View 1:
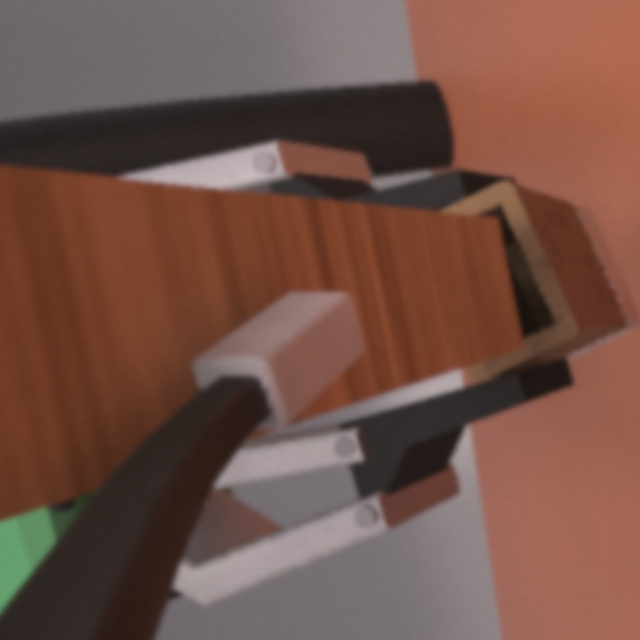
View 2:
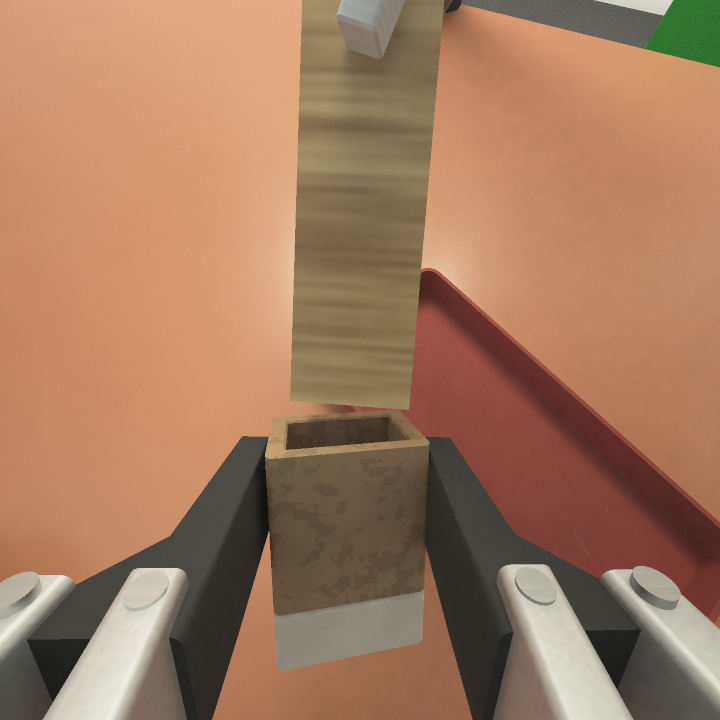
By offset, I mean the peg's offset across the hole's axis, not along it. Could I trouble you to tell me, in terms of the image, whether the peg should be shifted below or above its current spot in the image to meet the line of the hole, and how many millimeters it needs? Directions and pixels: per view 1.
Above, 2 mm
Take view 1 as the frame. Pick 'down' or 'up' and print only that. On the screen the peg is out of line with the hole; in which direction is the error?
down
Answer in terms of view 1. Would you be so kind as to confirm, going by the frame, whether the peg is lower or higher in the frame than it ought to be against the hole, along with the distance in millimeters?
Lower, 2 mm
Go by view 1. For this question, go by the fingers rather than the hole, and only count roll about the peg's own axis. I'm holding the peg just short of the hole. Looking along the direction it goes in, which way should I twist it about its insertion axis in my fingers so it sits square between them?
Clockwise
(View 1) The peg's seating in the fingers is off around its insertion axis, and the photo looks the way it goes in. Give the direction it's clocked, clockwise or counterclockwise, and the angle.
counterclockwise, 10°
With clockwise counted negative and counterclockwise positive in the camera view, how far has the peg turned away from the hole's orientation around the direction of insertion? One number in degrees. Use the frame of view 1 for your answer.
-15°
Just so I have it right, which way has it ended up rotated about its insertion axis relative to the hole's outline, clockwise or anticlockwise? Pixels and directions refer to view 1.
Clockwise
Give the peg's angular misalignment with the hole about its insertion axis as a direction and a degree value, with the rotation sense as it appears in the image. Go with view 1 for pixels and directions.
clockwise 15 deg
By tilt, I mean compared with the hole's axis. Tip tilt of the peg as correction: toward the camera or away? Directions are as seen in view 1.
As correction, the tip should be tilted 2° toward the camera.
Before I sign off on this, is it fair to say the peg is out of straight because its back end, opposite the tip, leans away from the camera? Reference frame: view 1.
No
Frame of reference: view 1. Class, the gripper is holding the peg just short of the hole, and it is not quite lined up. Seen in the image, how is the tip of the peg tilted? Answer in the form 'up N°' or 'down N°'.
up 3°
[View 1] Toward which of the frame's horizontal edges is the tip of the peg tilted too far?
Toward the top edge
